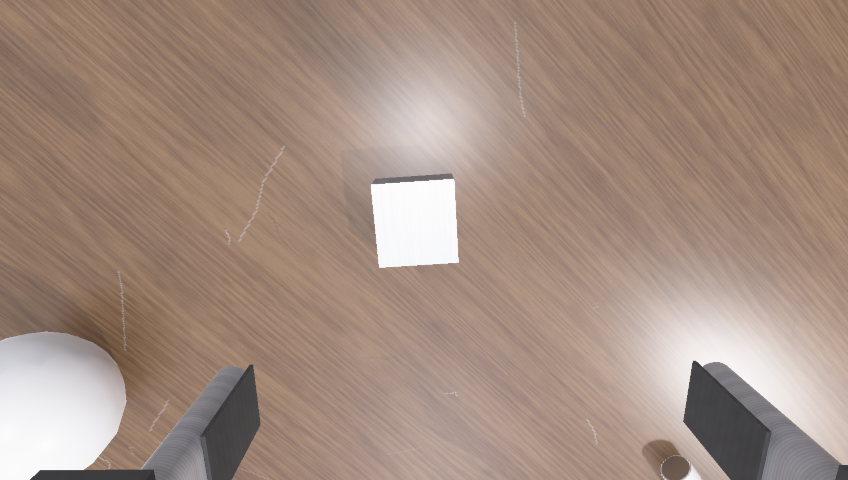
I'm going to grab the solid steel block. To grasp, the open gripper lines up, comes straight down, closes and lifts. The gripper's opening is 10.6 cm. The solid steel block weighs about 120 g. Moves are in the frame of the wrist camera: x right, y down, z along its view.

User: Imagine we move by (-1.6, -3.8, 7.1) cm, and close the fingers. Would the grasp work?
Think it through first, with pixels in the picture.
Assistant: Open fingertips: (280, 241) and (547, 238)
Their height above the table: 1.1 cm
Way in: clear.
The fingers overlap it by 0.5 cm from their tips.
Width at the pads: 3.1 cm
Once gripped, the pads press on it head-on.
Weight: about 120 g
Center of mass: (416, 219), 0.8 cm horizontally from the middle of where it's gripped
The pads can hold that.
Answer: Yes.

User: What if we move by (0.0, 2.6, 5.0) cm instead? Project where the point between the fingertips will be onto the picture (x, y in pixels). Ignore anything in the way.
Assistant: (457, 419)

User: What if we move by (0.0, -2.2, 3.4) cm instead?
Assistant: (460, 289)
